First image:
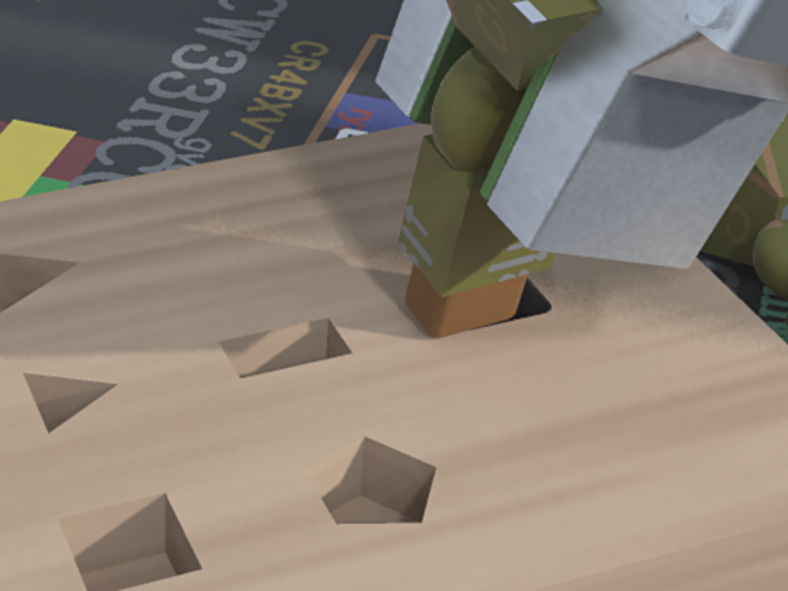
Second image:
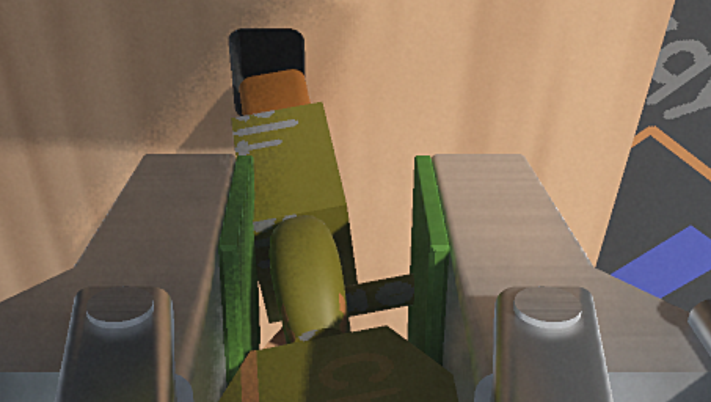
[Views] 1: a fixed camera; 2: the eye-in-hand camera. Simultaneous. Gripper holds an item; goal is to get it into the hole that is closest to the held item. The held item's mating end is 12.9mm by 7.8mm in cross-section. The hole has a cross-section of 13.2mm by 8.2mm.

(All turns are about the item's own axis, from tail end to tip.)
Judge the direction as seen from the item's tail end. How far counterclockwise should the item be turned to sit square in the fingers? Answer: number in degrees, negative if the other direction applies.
-6.2
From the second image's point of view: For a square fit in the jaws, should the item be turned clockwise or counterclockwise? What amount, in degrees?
clockwise, 6.2°
